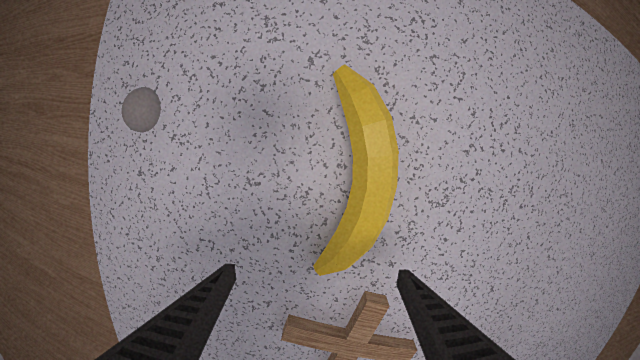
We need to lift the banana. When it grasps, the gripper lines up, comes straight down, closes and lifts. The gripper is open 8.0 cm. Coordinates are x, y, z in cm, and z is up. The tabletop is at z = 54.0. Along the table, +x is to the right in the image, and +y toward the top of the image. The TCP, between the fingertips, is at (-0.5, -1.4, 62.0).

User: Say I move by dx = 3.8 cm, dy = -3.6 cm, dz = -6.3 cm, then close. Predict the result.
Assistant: It slips out as the fingers close.

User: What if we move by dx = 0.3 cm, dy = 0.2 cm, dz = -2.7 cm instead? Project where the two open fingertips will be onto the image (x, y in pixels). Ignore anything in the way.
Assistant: (253, 245) and (392, 249)

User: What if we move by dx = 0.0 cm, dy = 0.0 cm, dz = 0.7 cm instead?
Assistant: (231, 279) and (401, 285)

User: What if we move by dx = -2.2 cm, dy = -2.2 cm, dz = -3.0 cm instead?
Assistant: (219, 275) and (346, 283)

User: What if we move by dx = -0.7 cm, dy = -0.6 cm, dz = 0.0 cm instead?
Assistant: (223, 280) and (382, 287)

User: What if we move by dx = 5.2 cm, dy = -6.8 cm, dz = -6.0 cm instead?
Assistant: (333, 306) and (430, 302)

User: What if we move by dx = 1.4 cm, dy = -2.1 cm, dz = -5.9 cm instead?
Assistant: (281, 254) and (393, 256)

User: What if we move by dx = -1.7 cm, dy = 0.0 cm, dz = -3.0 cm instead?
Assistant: (223, 245) and (357, 252)
